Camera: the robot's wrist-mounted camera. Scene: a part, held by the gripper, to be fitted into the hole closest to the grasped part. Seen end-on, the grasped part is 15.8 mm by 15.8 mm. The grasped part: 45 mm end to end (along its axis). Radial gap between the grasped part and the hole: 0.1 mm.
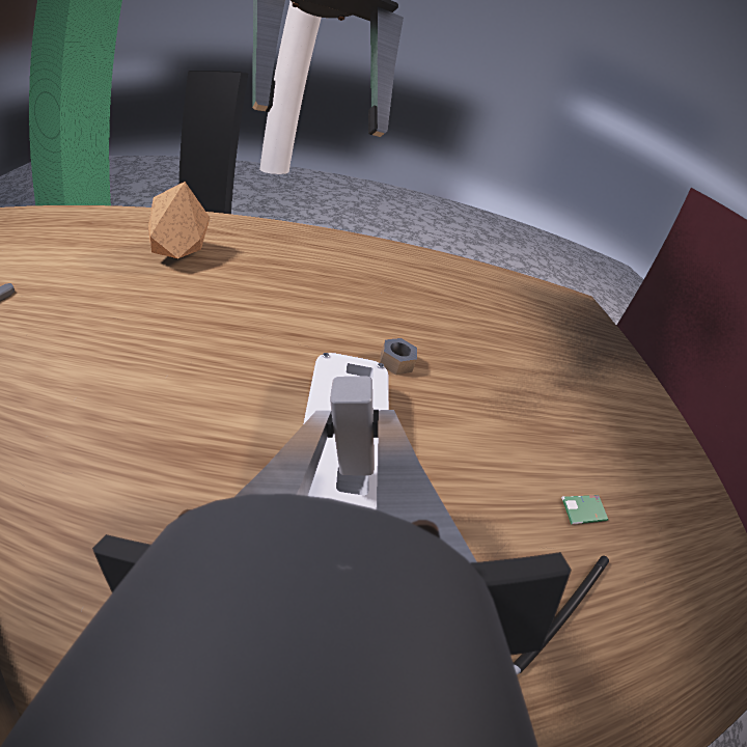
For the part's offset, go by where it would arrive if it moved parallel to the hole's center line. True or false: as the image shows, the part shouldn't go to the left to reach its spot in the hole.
True

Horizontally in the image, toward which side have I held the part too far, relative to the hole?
The left.

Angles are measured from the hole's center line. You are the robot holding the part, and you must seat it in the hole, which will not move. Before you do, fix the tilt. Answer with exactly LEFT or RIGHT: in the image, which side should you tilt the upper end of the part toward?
RIGHT

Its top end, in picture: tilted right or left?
left

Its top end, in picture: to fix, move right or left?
right
